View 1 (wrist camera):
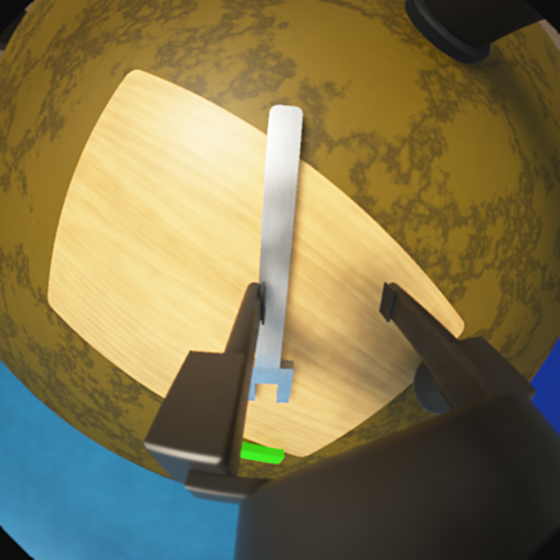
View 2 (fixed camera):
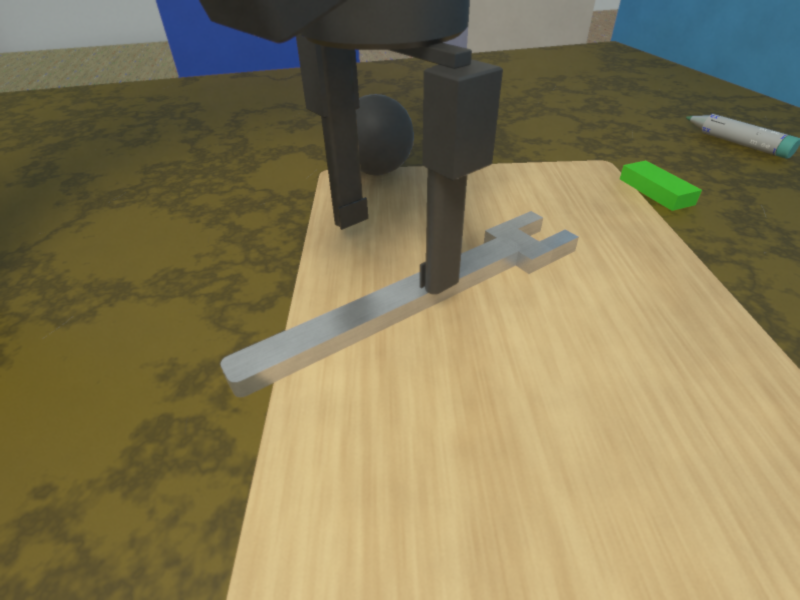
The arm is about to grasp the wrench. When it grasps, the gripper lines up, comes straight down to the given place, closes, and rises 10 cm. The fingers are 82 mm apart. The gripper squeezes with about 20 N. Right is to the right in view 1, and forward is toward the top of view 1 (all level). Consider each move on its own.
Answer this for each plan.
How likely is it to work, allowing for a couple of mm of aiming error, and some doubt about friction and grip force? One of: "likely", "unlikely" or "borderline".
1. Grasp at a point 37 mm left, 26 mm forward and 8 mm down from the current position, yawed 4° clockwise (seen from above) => likely
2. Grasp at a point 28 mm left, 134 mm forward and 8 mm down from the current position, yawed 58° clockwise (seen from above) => unlikely
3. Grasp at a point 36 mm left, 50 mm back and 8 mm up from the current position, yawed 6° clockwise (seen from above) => unlikely
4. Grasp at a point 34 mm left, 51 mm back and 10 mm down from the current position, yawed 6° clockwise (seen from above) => likely
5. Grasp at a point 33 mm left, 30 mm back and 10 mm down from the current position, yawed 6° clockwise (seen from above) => likely
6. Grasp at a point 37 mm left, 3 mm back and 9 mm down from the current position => likely
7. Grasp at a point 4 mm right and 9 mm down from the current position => unlikely
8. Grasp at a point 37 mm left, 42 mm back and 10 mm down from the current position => likely
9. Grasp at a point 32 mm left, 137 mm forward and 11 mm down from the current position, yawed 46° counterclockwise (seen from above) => unlikely
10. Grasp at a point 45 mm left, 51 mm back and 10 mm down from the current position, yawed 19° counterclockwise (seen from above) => borderline
